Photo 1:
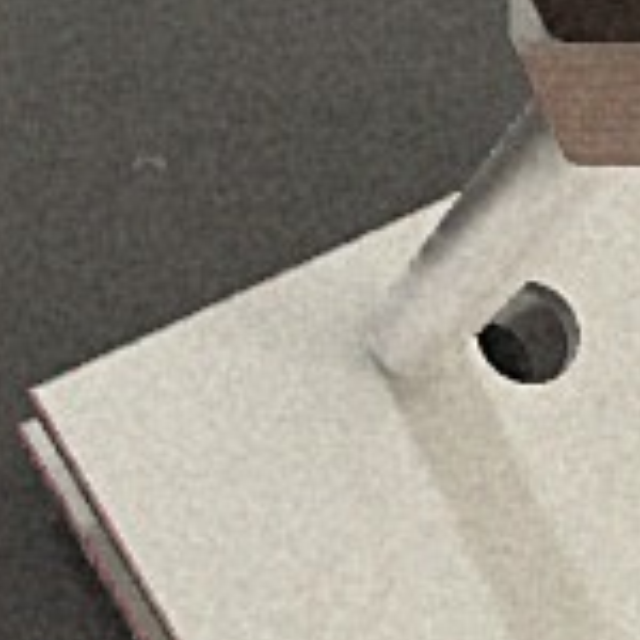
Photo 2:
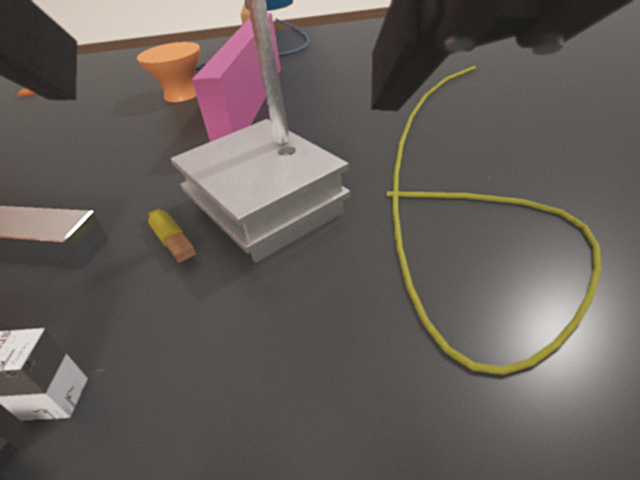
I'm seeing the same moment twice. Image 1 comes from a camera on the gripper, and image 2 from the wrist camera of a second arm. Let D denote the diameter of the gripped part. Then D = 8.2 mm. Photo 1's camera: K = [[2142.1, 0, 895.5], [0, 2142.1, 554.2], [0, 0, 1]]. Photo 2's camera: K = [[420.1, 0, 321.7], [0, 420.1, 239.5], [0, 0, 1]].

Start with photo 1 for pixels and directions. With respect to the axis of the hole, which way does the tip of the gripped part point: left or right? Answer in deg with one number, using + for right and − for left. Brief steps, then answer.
Tip at [412, 334]
50 mm back along its center line: [543, 182]
If it were straight, that would be at [569, 174]
The difference has a component of 25.6 px left
At about 13.8 px/mm, that's 25.6 / 13.8 = 1.9 mm
Its tail end leans asin(1.9 / 50) = 2° that way, so its tip points right
So: 2
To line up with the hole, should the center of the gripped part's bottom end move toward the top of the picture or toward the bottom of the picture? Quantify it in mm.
1.7 mm up
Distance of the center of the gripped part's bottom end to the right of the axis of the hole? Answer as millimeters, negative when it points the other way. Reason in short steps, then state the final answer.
Tip at [412, 334], hole at [528, 332]
Gap along the axis ≈ 1.2 mm
Pushed straight in, it lands at [409, 336]
Its miss has a component of 118.8 px left
Scale that way ≈ 10.6 px/mm
Offset = 118.8 / 10.6 = 11.2 mm
So: -11.2
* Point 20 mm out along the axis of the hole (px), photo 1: [591, 279]
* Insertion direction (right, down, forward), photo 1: [-0.43, 0.14, 0.89]
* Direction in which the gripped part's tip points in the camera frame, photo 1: [-0.39, 0.12, 0.91]
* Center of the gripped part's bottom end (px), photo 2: [282, 139]
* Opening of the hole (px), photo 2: [286, 151]
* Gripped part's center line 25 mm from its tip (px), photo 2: [273, 94]
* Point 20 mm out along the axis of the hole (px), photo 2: [280, 115]
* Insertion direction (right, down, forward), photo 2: [0.09, 0.75, 0.65]
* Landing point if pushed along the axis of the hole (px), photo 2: [282, 141]
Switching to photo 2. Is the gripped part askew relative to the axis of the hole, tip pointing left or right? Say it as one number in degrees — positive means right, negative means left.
1
